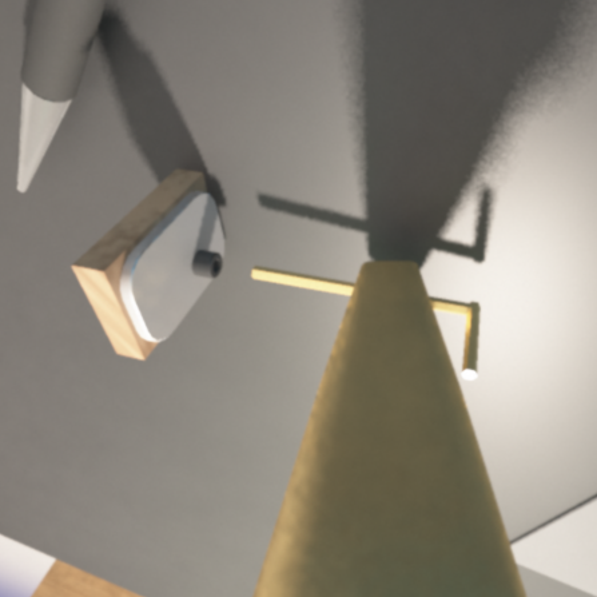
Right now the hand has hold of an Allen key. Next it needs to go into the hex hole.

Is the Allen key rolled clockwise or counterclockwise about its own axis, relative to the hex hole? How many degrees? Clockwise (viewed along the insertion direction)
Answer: Hard to tell from this view: probably between 22 degrees clockwise and 25 degrees counterclockwise. A closer look or another angle would help.

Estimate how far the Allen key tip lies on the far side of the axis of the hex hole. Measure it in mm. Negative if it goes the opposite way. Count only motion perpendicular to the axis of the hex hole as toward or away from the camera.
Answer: 0.3

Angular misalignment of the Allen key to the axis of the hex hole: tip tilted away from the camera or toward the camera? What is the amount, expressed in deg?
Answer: 4 degrees toward

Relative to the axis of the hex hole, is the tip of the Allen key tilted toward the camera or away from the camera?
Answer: toward
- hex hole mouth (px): [216, 265]
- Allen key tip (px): [253, 271]
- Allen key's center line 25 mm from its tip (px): [338, 286]
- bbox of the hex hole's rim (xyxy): [212, 258, 220, 273]
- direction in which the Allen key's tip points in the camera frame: [-0.98, -0.17, 0.08]
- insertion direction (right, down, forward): [-0.97, -0.18, 0.15]
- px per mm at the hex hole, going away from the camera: 1.7
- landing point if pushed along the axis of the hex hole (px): [217, 264]
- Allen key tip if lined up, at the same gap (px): [252, 272]
